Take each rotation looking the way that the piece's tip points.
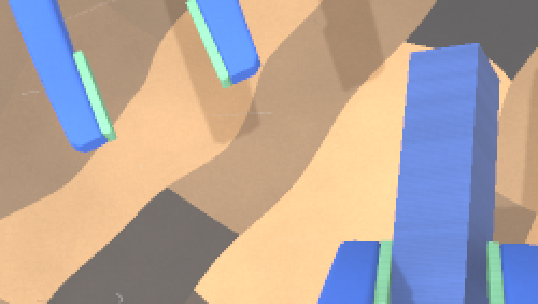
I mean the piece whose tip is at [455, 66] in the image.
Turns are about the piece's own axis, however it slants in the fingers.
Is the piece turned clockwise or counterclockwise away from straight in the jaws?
counterclockwise
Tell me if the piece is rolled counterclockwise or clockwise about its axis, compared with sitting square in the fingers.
counterclockwise
